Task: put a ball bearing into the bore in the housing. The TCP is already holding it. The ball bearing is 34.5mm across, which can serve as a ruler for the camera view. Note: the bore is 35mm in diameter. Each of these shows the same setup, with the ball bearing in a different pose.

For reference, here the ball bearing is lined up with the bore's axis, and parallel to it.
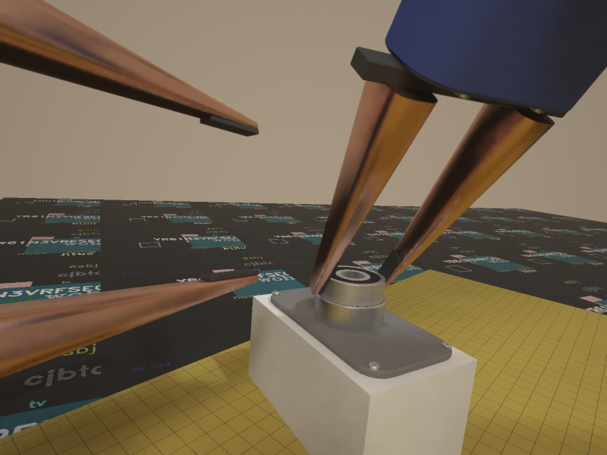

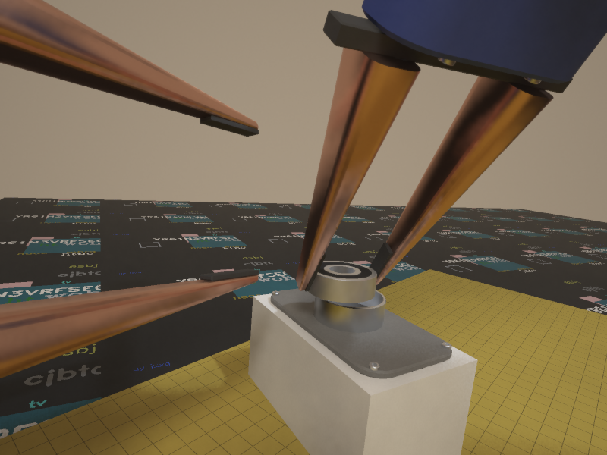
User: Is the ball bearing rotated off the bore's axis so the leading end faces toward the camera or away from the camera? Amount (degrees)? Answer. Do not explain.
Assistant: toward, 0.4°

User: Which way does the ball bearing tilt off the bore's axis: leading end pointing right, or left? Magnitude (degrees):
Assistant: right, 0.8°
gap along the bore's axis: 5.6 mm

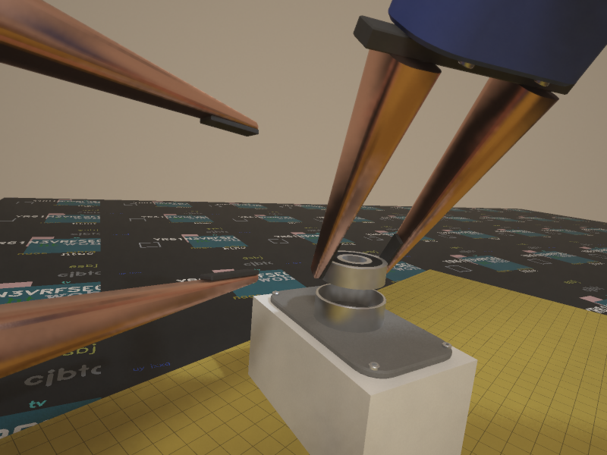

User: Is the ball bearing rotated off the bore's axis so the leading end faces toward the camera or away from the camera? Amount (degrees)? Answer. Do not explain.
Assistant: away, 0.2°

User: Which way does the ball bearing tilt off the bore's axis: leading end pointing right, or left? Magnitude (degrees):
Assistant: left, 0.2°
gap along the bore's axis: 8.9 mm

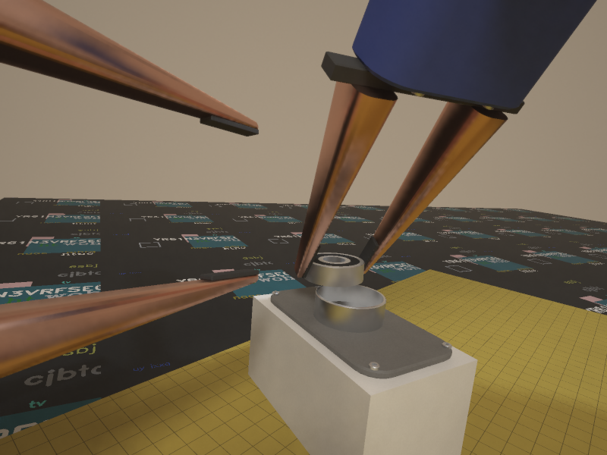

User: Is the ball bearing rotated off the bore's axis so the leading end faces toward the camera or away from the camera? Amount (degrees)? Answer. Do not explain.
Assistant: toward, 0.4°

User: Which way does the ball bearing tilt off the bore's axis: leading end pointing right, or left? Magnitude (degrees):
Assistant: right, 2.3°
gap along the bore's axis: 2.9 mm

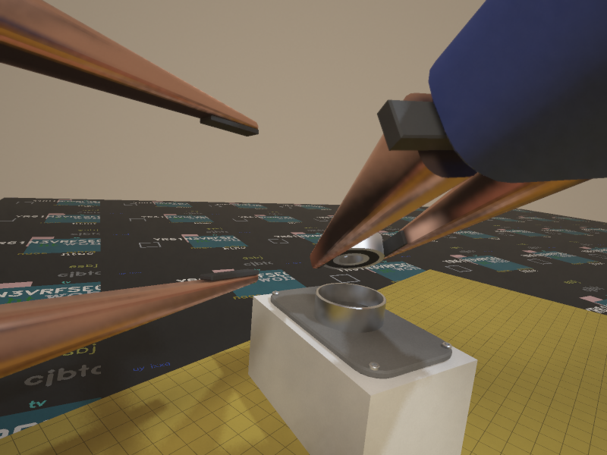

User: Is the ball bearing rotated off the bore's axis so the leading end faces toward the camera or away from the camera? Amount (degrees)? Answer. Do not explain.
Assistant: toward, 33.5°

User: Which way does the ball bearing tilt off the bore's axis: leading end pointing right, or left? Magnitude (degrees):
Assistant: right, 10.6°
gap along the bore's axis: 19.4 mm

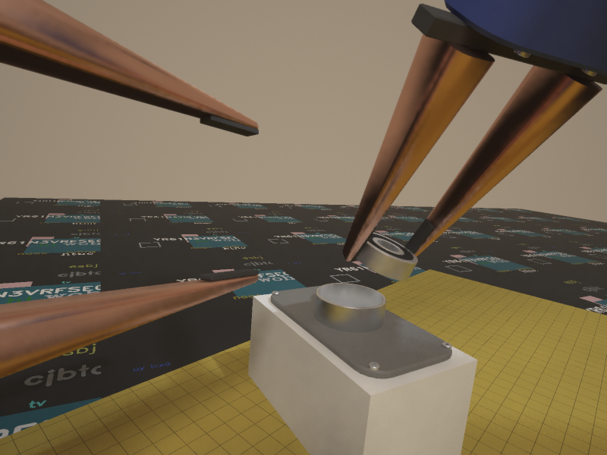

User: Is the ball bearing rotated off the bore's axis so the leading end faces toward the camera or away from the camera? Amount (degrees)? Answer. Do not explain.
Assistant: away, 4.5°

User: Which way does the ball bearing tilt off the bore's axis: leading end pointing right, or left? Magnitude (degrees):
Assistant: left, 18.9°
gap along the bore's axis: 16.7 mm

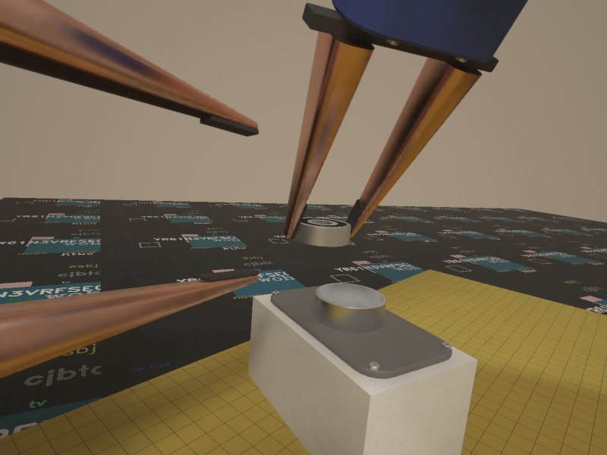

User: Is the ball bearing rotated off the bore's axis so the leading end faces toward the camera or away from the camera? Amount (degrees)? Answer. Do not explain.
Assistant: 0.0°

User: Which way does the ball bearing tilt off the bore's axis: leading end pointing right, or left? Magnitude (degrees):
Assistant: 0.0°
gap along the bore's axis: 22.1 mm
